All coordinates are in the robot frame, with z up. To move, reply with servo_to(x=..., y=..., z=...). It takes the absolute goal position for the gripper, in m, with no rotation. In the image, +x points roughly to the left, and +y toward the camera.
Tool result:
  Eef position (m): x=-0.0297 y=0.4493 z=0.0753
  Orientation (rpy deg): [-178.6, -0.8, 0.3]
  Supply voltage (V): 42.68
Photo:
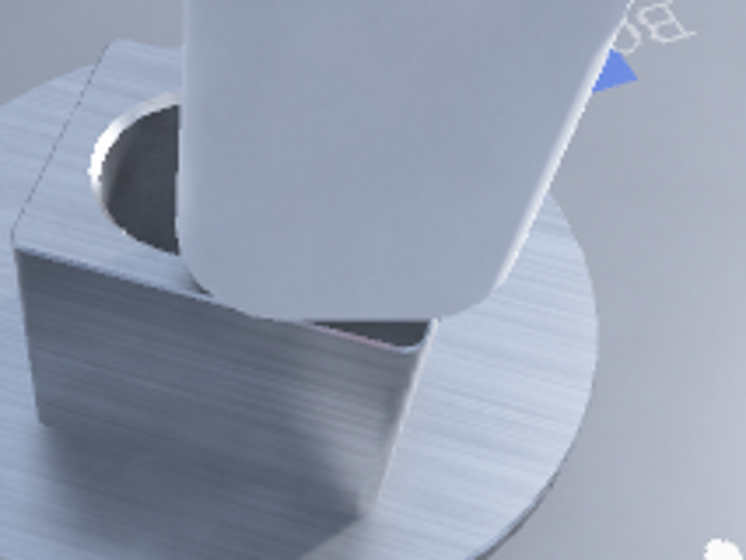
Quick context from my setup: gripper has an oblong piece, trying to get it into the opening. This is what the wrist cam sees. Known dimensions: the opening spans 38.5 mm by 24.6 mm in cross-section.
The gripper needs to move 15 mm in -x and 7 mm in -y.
servo_to(x=-0.0447, y=0.4423, z=0.0753)
